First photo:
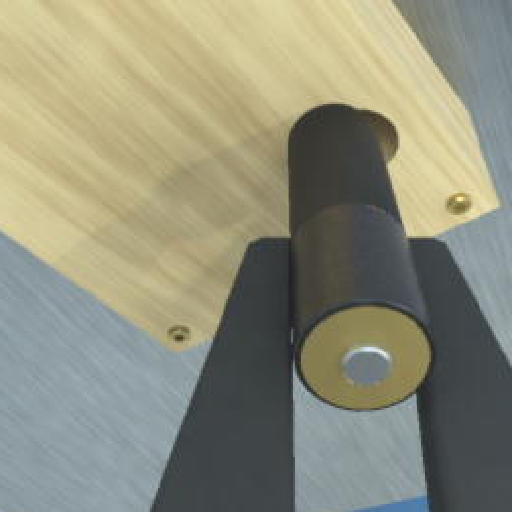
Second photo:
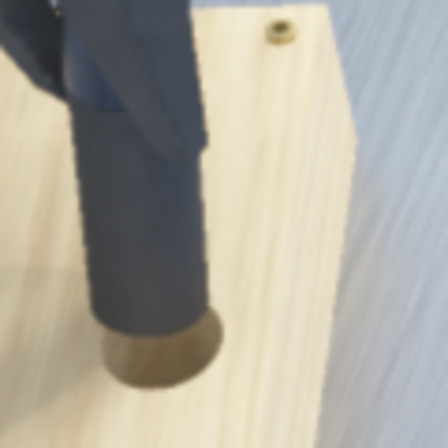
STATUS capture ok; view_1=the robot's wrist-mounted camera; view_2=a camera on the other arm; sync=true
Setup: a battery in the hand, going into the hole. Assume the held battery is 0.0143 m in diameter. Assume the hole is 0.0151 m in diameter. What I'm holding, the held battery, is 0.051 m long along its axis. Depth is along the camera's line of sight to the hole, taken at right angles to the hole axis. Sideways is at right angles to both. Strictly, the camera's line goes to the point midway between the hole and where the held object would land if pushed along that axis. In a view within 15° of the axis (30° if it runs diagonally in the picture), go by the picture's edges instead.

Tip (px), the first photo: (332, 145)
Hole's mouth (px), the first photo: (352, 145)
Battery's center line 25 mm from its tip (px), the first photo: (345, 228)
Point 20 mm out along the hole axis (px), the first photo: (367, 238)
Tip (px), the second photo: (150, 304)
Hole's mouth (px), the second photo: (162, 340)
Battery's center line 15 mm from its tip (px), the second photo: (141, 199)
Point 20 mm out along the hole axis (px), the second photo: (119, 230)
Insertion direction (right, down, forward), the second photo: [0.07, 0.56, 0.83]
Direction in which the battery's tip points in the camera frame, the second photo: [-0.07, 0.75, 0.66]
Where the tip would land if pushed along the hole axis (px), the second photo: (154, 316)
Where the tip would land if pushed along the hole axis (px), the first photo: (331, 135)

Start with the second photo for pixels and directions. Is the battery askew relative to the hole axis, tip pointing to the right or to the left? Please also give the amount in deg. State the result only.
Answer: 13° left

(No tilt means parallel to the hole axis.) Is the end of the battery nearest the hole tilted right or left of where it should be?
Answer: left

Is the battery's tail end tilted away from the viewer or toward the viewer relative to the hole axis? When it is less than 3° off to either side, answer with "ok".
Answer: Away

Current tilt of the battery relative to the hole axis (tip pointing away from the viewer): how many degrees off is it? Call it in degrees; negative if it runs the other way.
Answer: -10

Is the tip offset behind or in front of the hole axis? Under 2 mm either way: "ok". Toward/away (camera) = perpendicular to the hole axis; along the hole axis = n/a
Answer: Behind

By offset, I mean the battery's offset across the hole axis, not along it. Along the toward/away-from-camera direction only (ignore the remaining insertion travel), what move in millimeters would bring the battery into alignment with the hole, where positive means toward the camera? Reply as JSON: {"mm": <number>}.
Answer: {"mm": 4.1}

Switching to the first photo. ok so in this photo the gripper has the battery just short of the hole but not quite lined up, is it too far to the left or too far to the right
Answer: too far to the left
